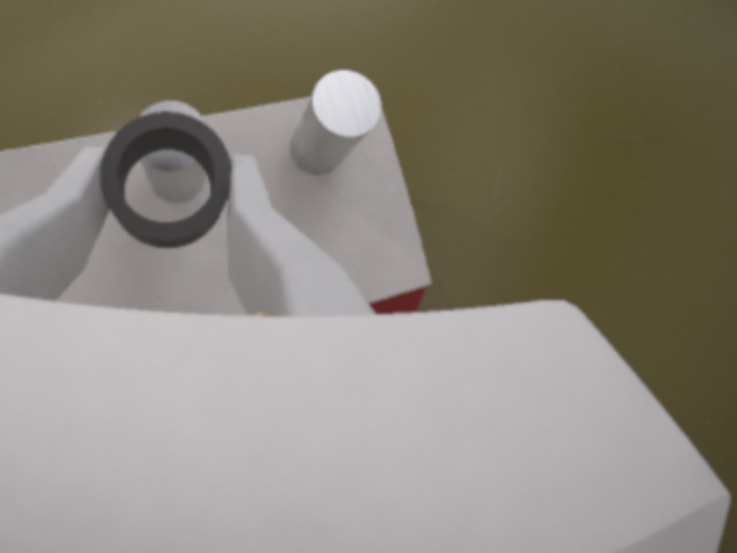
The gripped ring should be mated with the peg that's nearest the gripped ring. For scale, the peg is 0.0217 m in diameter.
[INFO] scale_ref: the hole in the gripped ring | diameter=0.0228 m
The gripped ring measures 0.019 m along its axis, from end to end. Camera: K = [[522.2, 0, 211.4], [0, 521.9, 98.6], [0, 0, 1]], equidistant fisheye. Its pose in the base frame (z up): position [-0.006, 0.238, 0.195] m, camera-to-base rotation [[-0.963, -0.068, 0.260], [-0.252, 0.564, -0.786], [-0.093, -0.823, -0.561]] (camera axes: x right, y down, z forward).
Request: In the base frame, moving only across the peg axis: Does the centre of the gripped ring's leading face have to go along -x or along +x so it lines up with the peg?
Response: +x

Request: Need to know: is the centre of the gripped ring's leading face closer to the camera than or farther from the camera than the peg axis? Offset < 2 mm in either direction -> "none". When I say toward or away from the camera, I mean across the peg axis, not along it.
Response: closer

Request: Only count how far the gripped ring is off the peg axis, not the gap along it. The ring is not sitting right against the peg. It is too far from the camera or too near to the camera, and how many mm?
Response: Too near to the camera, by 17.8 mm.

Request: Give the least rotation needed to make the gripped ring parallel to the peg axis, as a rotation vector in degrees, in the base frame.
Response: [0, 2, -1]

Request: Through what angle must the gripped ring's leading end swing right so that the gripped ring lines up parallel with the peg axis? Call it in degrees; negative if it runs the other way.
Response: 2.5

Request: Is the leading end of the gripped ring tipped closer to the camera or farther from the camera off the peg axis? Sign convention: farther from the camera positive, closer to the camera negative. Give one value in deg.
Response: 0.7

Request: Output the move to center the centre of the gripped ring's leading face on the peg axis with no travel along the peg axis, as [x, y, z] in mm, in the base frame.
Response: [3.3, -14.9, 9.9]

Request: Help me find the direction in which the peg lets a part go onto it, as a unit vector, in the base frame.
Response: [0.23, -0.50, -0.83]
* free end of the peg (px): (169, 135)
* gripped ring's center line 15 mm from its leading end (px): (166, 177)
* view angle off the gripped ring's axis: 12.5°
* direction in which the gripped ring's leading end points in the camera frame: [-0.06, 0.38, 0.92]
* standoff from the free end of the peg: 7.3 mm
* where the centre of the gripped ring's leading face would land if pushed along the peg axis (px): (169, 196)
